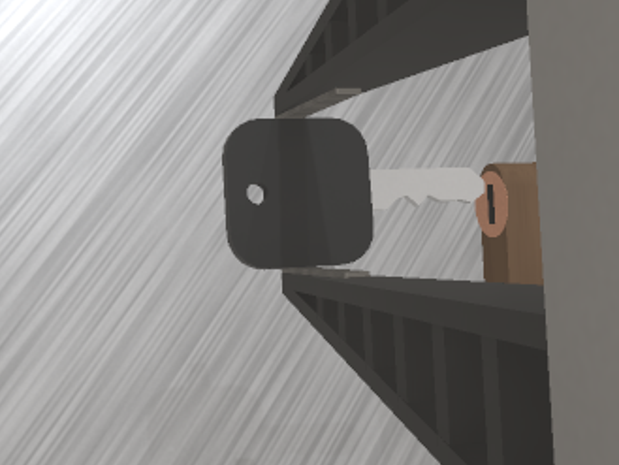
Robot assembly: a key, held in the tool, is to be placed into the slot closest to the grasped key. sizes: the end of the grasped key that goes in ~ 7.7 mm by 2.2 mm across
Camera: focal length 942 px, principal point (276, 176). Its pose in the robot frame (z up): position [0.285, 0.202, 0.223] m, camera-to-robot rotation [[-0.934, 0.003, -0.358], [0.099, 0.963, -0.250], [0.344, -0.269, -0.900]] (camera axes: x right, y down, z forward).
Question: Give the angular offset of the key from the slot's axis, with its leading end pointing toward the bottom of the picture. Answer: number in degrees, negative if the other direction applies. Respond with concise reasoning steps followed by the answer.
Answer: Leading end at (481, 186)
50 mm back along its center line: (235, 194)
If it were straight, that would be at (235, 194)
The difference has a component of 0.0 px toward the top of the picture
At about 5.49 px/mm, that's 0.0 / 5.49 = 0.0 mm
Its rear end leans asin(0.0 / 50) = 0° that way
Final answer: 0

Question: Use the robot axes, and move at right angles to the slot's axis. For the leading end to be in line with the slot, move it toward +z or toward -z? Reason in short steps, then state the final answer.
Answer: Move toward the bottom of the picture ≈ 3.6 mm, along [-0.02, 0.97, -0.23]
Move further from the camera ≈ 6.8 mm, along [-0.08, -0.23, -0.97]
z: 3.6 × -0.23 + 6.8 × -0.97 = -7.4 mm
Final answer: -z

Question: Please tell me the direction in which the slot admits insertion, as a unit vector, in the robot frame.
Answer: [-1.00, 0.00, 0.08]

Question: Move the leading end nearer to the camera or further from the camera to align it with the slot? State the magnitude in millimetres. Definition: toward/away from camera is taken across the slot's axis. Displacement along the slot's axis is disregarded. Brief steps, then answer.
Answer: Leading end at (481, 186), slot at (491, 204)
Gap along the axis ≈ 5.7 mm
Pushed straight in, it lands at (507, 186)
Its miss has a component of 17.0 px nearer to the camera
Scale that way ≈ 2.51 px/mm
Offset = 17.0 / 2.51 = 6.8 mm
Final answer: further, 6.8 mm

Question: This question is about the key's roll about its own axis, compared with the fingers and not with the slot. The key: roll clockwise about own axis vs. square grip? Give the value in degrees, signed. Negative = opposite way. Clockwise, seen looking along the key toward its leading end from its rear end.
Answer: -4

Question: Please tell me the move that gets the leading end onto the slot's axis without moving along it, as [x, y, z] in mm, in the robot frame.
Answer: [-0.6, 1.9, -7.4]

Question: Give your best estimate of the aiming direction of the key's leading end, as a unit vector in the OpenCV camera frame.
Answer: [0.96, -0.03, 0.28]

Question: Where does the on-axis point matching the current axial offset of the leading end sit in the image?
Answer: (466, 205)

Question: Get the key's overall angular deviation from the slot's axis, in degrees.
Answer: 0 degrees
